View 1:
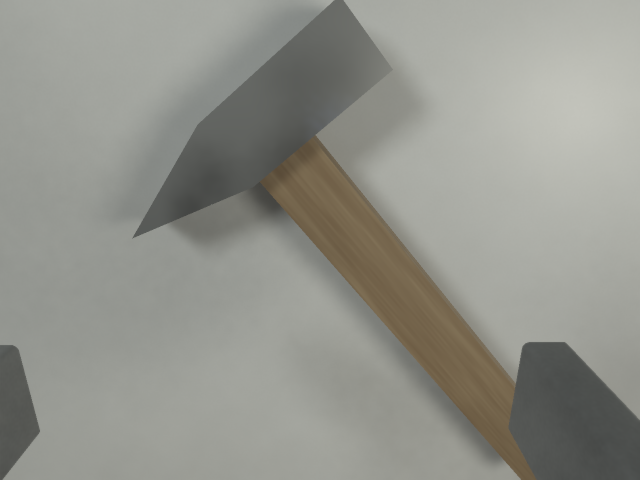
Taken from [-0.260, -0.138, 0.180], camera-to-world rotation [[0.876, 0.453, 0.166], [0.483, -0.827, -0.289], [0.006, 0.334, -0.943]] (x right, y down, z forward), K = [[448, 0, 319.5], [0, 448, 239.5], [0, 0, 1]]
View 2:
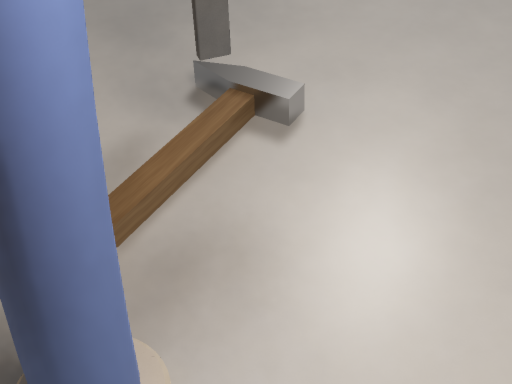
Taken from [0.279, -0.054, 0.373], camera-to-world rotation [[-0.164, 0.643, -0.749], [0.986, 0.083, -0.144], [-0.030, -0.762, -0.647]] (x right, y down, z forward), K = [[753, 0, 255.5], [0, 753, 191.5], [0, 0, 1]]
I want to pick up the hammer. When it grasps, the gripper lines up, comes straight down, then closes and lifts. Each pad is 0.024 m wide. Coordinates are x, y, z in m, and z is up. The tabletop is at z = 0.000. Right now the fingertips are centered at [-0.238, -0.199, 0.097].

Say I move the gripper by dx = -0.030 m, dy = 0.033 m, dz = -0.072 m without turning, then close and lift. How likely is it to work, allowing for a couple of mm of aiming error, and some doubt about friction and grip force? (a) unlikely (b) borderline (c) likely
b

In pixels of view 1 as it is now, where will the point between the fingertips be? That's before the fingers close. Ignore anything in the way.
[256, 147]

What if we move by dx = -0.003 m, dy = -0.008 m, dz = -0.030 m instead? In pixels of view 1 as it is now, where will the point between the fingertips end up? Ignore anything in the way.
[261, 339]

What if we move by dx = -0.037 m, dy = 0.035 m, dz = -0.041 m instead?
[222, 141]

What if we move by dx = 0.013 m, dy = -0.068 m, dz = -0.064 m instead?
[239, 422]

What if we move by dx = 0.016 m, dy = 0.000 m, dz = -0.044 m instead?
[331, 321]
